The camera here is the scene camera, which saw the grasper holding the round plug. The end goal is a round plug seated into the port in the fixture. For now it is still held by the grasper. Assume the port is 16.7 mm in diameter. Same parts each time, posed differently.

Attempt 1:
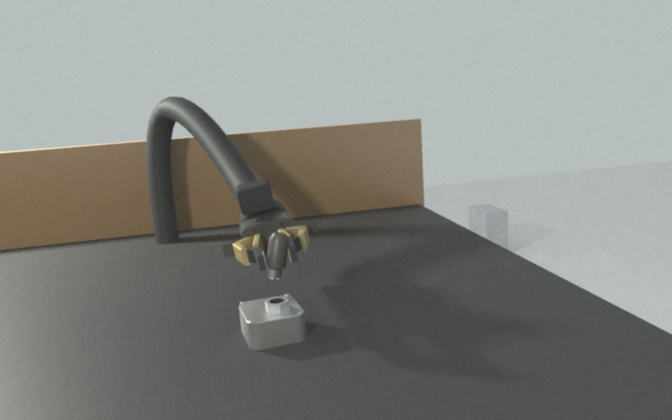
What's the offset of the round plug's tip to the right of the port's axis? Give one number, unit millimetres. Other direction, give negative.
-0.6
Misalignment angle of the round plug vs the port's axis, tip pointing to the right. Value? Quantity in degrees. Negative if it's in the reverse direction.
-12.1
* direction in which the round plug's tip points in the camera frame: [-0.14, 0.98, 0.16]
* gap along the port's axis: 26.7 mm

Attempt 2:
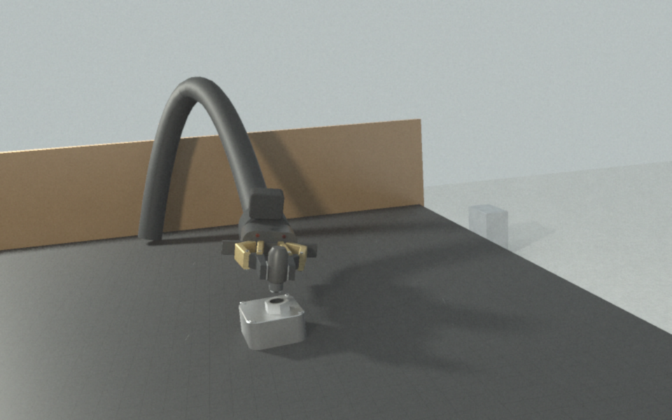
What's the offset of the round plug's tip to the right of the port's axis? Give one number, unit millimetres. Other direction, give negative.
-0.4
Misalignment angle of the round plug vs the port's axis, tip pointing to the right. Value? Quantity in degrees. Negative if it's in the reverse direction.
-9.3
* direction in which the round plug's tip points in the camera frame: [-0.10, 0.97, 0.21]
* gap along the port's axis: 9.9 mm

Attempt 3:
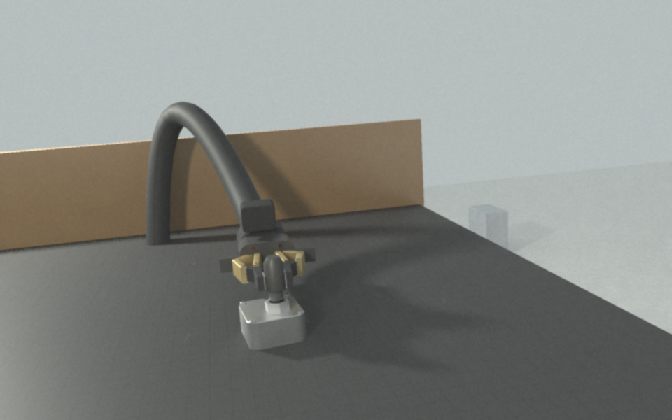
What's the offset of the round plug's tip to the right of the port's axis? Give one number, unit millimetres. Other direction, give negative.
0.0
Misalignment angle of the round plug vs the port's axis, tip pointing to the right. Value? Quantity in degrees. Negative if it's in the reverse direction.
0.0
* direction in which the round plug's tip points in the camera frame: [0.07, 0.98, 0.20]
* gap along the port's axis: 0.2 mm

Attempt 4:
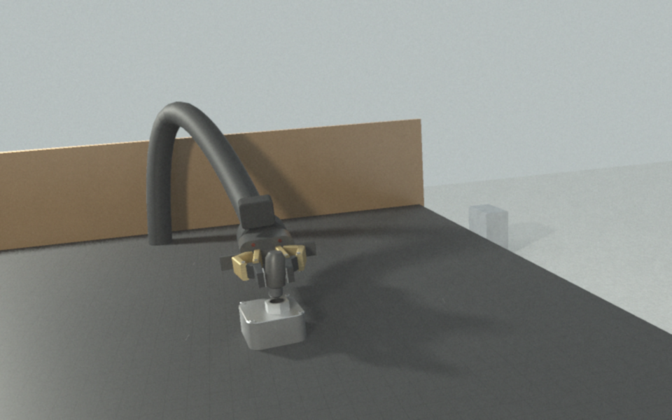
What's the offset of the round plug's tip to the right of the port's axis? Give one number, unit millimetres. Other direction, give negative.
-0.9
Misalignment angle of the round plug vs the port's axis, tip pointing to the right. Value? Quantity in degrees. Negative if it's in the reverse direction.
-4.7
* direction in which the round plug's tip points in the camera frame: [-0.01, 0.98, 0.19]
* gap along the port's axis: 6.3 mm

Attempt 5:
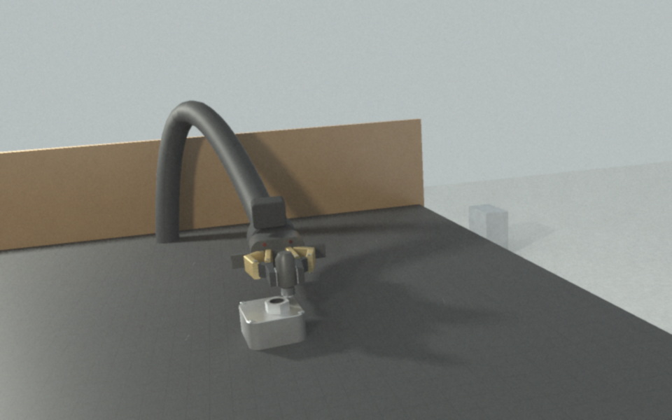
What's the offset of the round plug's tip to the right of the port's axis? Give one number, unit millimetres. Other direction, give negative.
13.8
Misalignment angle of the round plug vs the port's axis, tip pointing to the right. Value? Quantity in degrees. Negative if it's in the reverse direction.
0.2
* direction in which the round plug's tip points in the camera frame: [0.07, 0.98, 0.20]
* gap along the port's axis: 1.3 mm

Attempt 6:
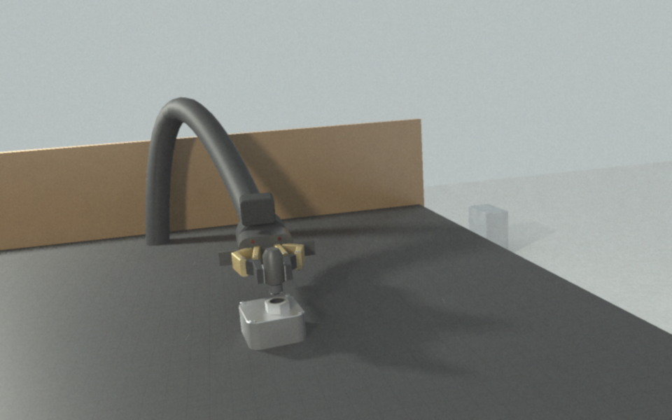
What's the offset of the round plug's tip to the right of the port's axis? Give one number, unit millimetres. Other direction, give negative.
0.0
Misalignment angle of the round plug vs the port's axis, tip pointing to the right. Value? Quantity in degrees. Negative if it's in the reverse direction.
0.0
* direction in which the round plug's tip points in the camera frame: [0.07, 0.98, 0.21]
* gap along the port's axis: 9.3 mm

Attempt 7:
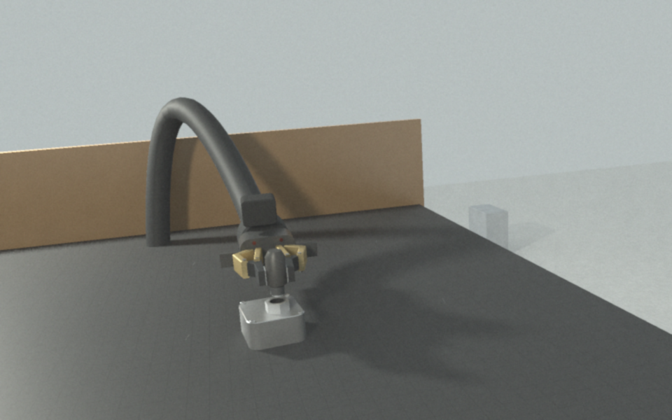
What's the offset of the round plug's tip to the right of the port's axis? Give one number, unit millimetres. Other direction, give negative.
1.5
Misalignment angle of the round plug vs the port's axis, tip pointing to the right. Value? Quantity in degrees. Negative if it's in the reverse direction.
-1.3
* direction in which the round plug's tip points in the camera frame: [0.04, 0.98, 0.21]
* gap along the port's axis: 10.2 mm

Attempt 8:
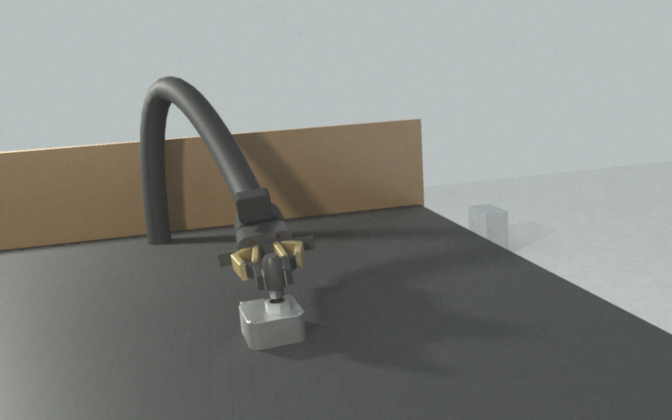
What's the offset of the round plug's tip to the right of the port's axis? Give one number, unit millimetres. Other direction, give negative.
1.5
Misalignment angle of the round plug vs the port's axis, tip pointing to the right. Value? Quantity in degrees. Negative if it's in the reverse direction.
3.9
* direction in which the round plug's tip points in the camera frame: [0.12, 0.94, 0.31]
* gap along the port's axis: 3.6 mm
